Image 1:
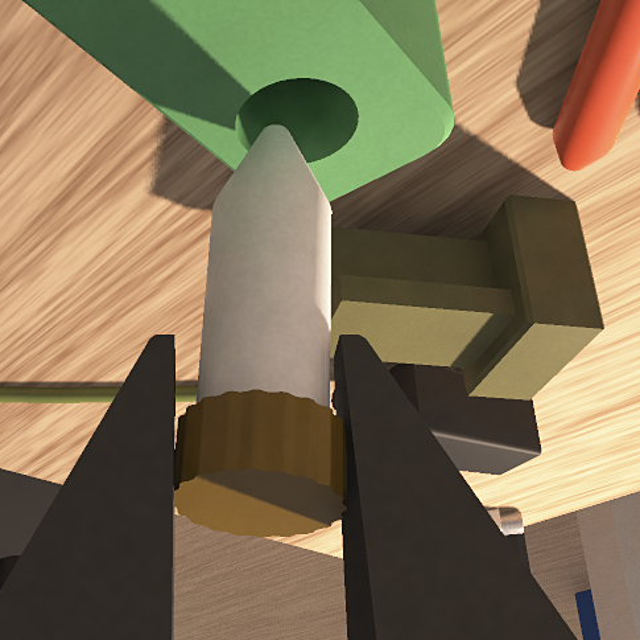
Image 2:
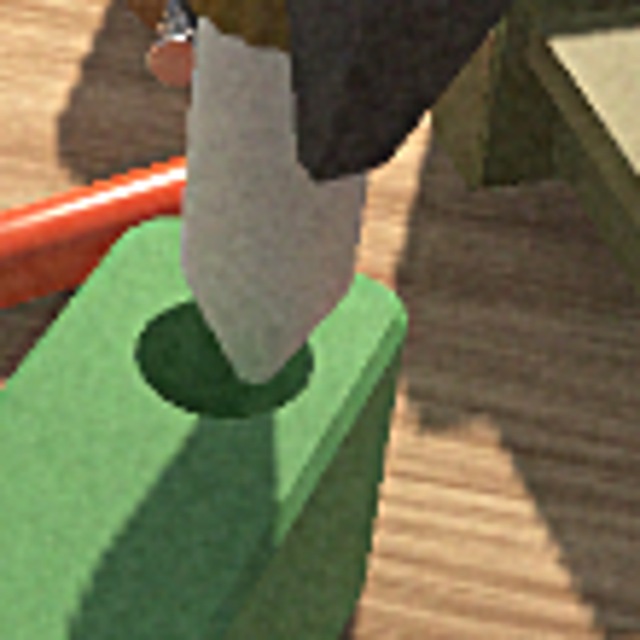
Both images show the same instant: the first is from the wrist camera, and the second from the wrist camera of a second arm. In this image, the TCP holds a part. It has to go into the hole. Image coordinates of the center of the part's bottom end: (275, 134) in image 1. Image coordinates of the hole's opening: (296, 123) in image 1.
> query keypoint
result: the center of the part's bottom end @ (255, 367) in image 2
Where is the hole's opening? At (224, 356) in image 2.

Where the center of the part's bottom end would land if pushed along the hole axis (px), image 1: (275, 133)
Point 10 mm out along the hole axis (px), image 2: (231, 276)
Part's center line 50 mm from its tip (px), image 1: (260, 455)
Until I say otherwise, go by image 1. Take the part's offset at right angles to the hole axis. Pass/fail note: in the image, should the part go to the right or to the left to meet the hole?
To the right
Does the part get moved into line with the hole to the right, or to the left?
right
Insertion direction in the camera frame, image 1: [0.00, -0.89, 0.45]
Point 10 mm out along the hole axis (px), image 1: (300, 180)
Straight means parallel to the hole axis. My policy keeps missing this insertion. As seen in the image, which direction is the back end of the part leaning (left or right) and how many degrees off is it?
Left, 4 degrees
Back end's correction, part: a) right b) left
a
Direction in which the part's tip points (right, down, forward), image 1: [0.08, -0.87, 0.48]
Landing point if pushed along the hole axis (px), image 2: (255, 370)
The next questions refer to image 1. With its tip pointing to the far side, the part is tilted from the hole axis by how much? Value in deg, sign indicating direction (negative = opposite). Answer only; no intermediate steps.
2
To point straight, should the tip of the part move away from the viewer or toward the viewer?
toward
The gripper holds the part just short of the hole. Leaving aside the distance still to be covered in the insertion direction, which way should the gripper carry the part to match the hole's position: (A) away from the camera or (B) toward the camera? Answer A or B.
B
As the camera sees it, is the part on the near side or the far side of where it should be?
the far side
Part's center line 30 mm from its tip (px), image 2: (282, 132)
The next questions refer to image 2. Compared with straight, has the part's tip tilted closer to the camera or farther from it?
Farther from the camera.
